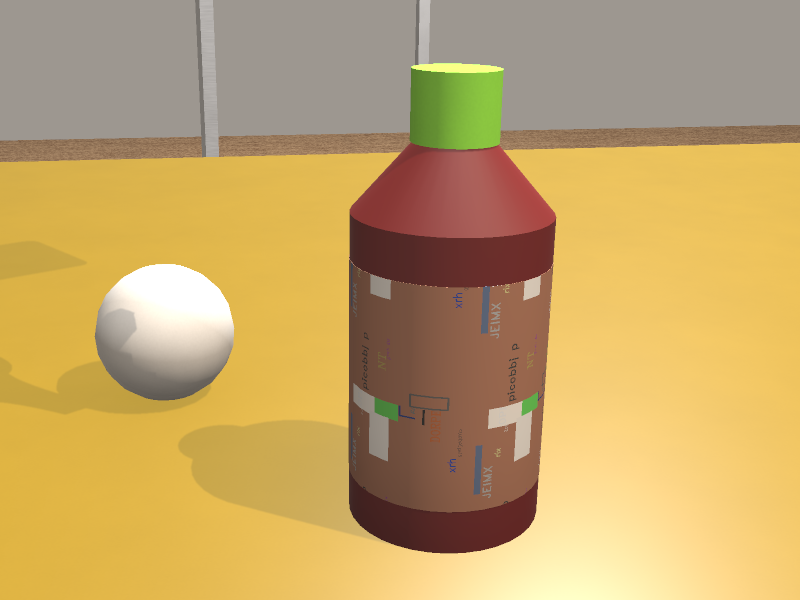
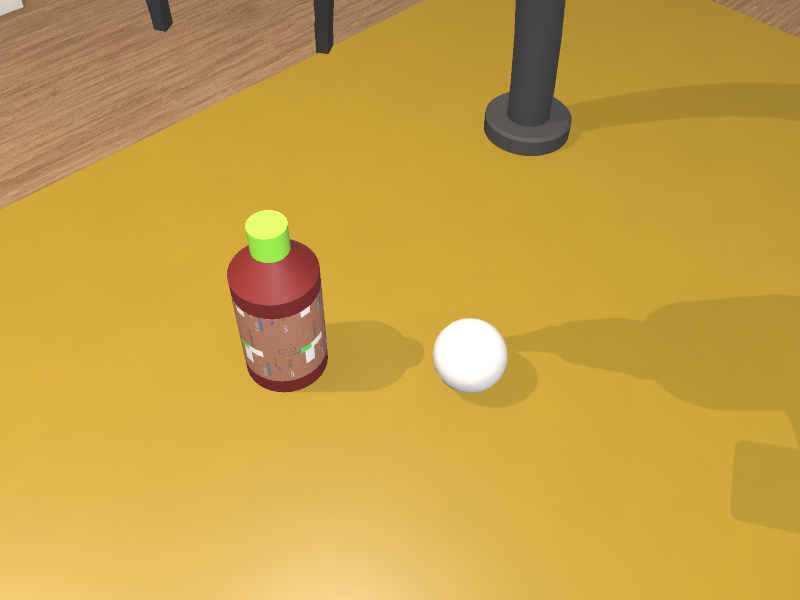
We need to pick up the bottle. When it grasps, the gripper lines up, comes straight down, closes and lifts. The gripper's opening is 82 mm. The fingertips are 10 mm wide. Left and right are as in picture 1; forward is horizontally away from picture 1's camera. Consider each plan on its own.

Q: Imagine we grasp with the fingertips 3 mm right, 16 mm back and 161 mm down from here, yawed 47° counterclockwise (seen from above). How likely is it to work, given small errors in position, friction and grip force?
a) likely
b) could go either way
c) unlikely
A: a

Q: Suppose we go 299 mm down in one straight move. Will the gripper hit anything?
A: Yes

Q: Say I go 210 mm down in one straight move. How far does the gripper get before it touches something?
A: About 200 mm
